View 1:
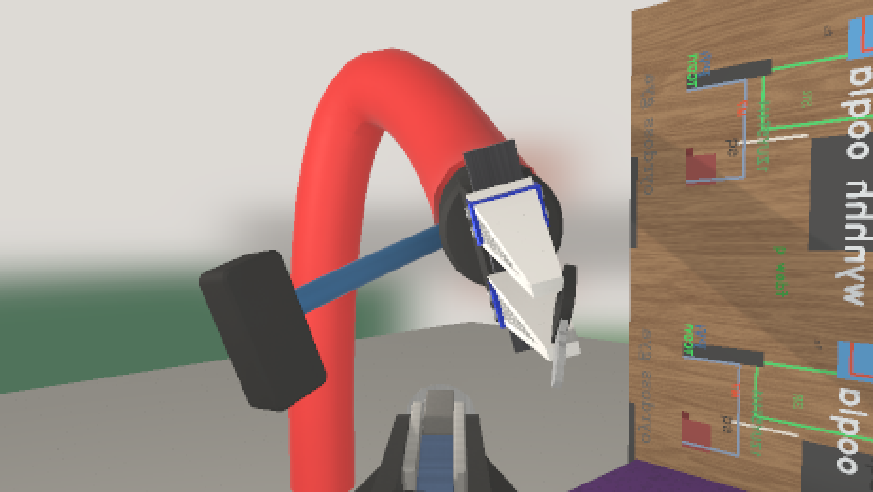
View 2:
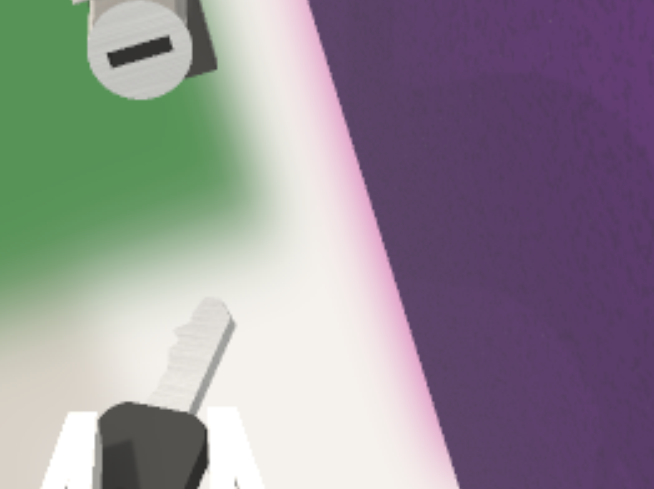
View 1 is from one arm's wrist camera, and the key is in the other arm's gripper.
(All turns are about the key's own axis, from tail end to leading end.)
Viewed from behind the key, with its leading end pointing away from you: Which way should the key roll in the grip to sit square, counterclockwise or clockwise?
clockwise
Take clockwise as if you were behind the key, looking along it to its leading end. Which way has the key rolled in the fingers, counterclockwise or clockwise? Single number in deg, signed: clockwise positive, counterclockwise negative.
-26
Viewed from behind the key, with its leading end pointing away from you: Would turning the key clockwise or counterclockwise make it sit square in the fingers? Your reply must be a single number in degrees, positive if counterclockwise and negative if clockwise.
-26
